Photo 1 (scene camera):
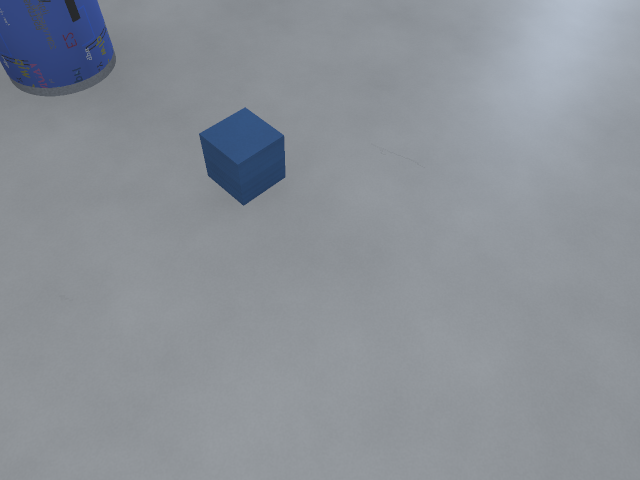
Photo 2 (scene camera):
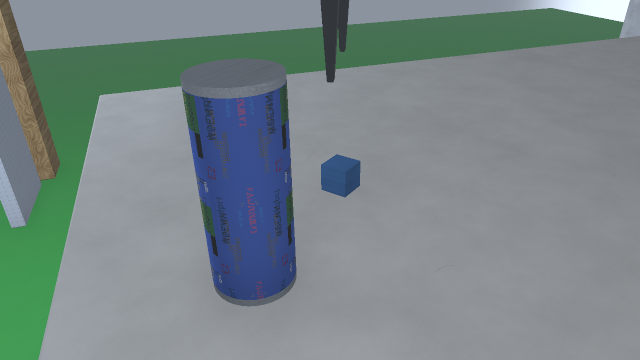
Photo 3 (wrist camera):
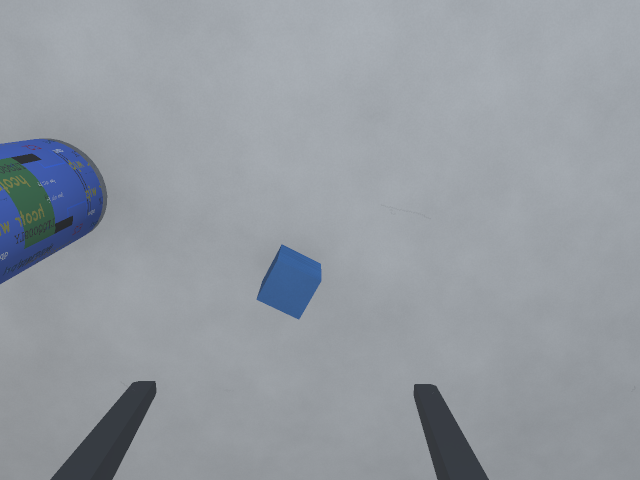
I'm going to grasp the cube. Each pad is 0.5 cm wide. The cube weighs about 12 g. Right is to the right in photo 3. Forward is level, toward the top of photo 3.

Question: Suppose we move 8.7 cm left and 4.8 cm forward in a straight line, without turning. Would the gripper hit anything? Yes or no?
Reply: Yes
